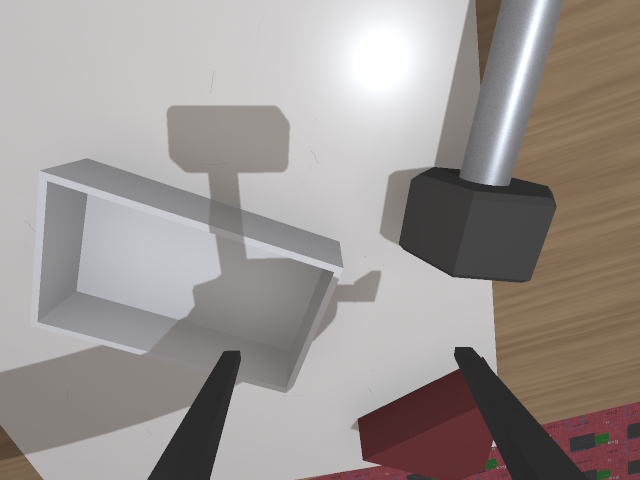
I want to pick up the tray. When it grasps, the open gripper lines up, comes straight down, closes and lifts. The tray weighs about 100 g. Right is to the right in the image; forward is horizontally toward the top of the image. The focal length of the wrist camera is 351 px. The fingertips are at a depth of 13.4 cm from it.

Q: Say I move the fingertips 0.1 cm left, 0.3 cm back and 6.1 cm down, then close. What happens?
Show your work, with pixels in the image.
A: Open fingertips: [261, 284] and [411, 281]
Their height above the table: 4.1 cm
Way in: clear.
Between the pads: nothing. They close 0.3 cm short of it.
Answer: The fingers miss it, and close on air.
